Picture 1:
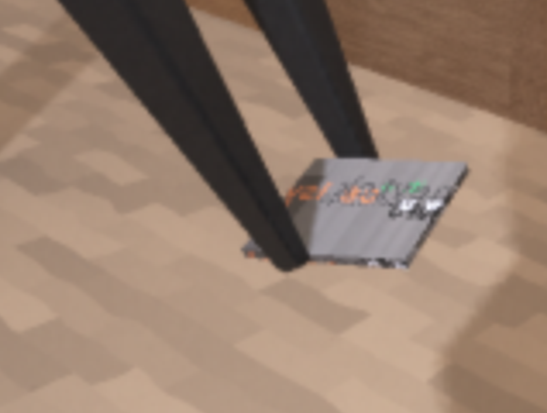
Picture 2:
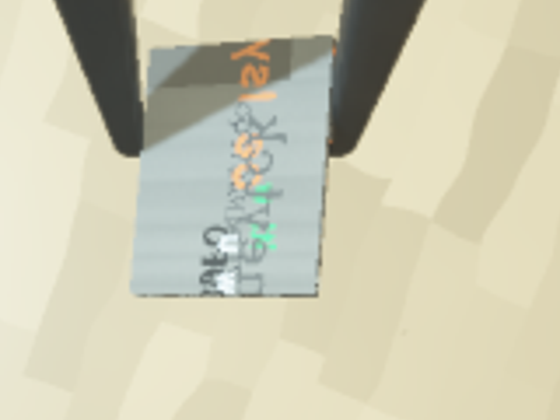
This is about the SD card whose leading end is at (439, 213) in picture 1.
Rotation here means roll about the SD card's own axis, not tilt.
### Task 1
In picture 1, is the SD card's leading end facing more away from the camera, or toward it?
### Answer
Toward

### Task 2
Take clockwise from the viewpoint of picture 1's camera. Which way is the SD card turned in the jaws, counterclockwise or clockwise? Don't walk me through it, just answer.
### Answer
Counterclockwise
